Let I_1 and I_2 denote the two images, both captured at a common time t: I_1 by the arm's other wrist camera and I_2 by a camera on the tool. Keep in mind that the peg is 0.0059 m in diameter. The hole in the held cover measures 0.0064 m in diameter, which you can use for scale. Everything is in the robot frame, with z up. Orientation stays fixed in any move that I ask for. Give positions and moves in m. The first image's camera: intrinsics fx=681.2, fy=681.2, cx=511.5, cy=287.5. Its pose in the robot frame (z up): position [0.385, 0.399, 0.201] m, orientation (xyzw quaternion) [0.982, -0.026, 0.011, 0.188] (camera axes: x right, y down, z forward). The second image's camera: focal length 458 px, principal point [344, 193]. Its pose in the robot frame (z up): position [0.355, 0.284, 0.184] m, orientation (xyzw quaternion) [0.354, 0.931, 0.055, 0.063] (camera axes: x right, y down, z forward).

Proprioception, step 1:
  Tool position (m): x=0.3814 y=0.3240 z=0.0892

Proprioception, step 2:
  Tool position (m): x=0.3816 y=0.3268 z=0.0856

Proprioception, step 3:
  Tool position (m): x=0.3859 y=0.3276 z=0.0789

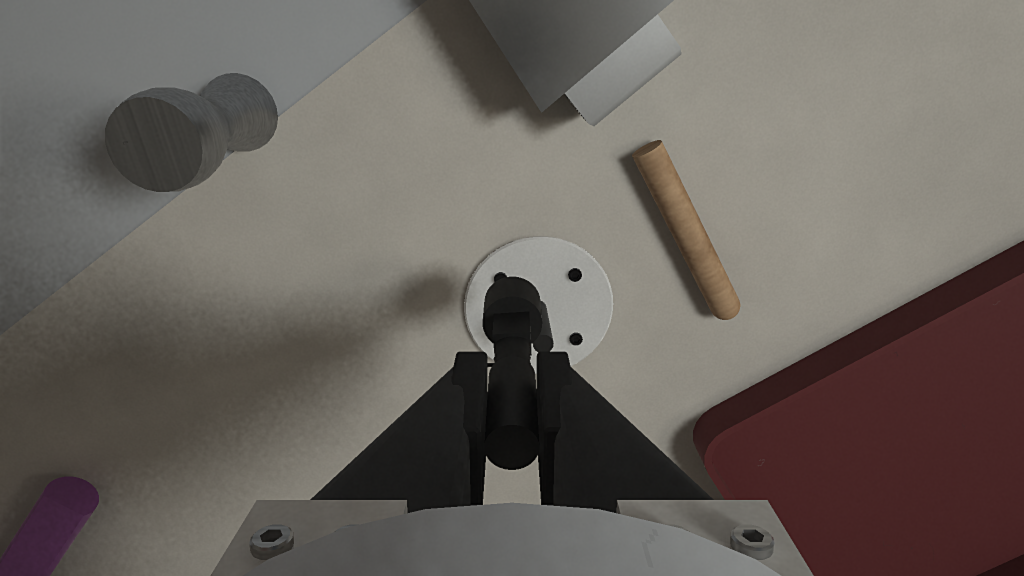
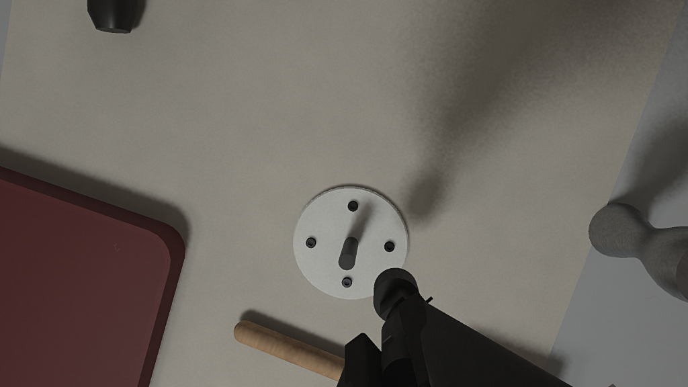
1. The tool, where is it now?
x=0.3859 y=0.3276 z=0.0789
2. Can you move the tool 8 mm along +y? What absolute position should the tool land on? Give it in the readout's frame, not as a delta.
x=0.3859 y=0.3356 z=0.0789
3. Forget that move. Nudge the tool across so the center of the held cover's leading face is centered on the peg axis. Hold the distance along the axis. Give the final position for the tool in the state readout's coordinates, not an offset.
x=0.3941 y=0.3111 z=0.0789
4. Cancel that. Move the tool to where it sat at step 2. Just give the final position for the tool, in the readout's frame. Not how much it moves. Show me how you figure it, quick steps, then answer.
Now at x=0.3859 y=0.3276 z=0.0789
Move by x=-0.0043 y=-0.0008 z=0.0067
x: 0.3859 - 0.0043 = 0.3816
y: 0.3276 - 0.0008 = 0.3268
z: 0.0789 + 0.0067 = 0.0856
Answer: x=0.3816 y=0.3268 z=0.0856
